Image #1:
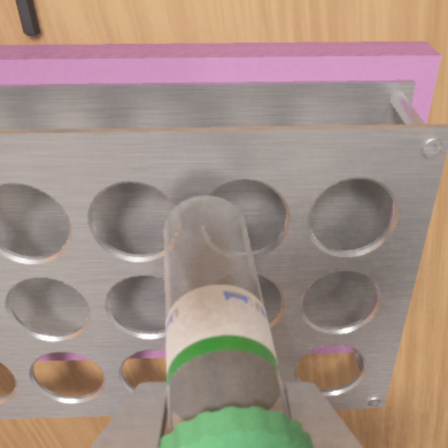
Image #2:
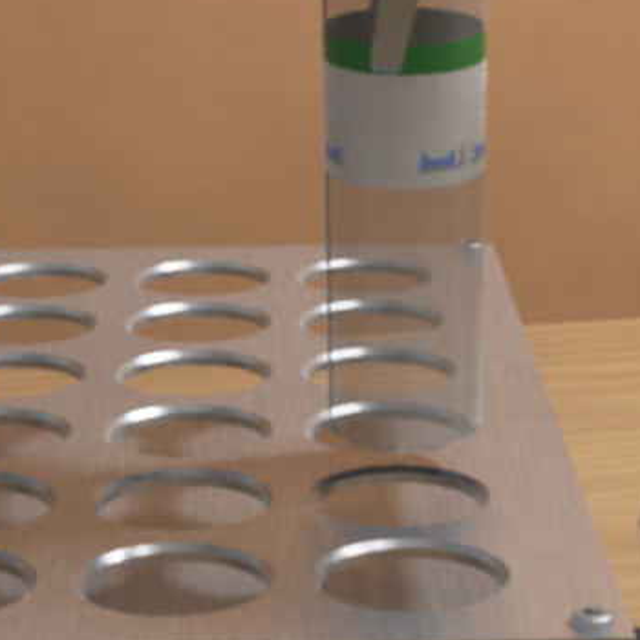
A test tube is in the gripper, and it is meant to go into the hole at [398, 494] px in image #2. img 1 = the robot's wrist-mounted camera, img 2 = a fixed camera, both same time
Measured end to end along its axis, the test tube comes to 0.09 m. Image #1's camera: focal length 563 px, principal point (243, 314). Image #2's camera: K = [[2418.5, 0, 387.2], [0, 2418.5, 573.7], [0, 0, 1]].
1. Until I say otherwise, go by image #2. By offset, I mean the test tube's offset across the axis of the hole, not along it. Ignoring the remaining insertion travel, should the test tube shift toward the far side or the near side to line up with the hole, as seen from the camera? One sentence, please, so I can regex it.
It should shift toward the near side.
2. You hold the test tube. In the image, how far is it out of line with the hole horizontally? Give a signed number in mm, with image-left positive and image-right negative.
-1.0 mm
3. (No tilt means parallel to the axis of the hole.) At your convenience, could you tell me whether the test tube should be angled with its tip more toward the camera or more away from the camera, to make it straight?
Toward
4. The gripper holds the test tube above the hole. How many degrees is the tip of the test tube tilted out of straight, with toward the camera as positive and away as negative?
-4°
